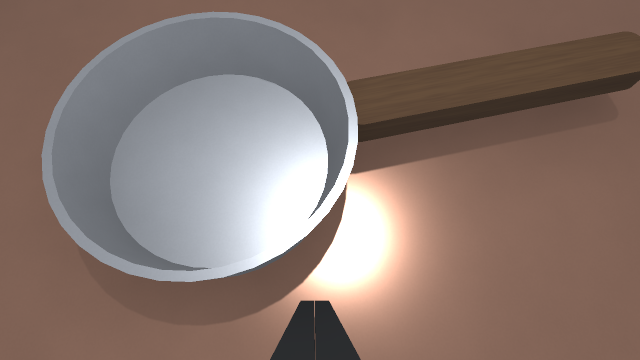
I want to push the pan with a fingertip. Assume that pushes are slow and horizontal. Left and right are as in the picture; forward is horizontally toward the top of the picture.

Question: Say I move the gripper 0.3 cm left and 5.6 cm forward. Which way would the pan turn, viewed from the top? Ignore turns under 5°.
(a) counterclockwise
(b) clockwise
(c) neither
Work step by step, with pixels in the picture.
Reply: The push goes from [314, 315] to [307, 177].
In the picture, it goes mostly up.
The center of mass is at [250, 144]. Projected to the push's height, it's at [251, 148].
The push's line passes right of the center of mass.
Pushing up, right of the center of mass, turns it counterclockwise.
Answer: a
